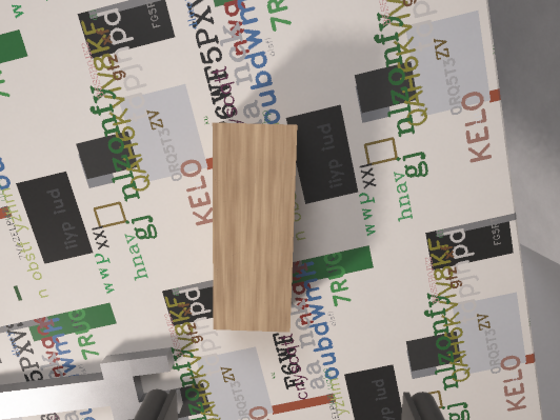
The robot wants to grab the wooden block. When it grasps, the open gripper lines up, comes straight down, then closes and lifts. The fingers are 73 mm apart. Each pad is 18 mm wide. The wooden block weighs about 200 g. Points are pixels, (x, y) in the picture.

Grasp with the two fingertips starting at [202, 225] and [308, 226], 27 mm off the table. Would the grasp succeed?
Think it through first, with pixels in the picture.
Way in: clear.
The fingers overlap it by 19 mm from their tips.
Width at the pads: 52 mm
Once gripped, the pads press on it head-on.
Weight: about 200 g
Center of mass: [255, 225], 2 mm horizontally from the middle of where it's gripped
The pads can hold that.
Answer: Yes.
